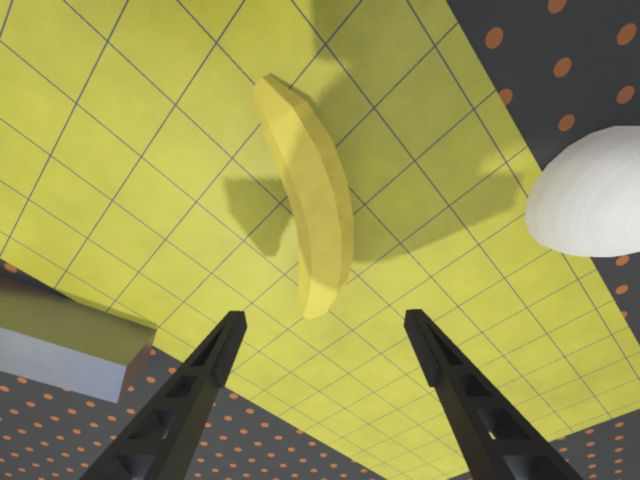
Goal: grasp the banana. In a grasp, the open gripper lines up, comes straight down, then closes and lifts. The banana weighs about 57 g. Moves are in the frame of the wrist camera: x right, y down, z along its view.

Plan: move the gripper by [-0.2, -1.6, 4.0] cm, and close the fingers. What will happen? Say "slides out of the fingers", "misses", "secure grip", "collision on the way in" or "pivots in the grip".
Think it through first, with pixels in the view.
Open fingertips: [264, 271] and [378, 270]
Their height above the table: 0.4 cm
Way in: clear.
The fingers overlap it by 2.2 cm from their tips.
Width at the pads: 2.9 cm
Once gripped, the pads press on it about 5° from head-on.
Weight: about 57 g
Center of mass: [316, 223], 3.4 cm horizontally from the middle of where it's gripped
The pads can hold that.
Answer: secure grip

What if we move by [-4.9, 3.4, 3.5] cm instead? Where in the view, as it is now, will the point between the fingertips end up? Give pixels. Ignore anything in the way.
[242, 355]

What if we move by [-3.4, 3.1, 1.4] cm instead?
[257, 369]

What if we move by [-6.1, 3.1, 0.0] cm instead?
[189, 386]

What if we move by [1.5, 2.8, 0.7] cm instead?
[354, 370]
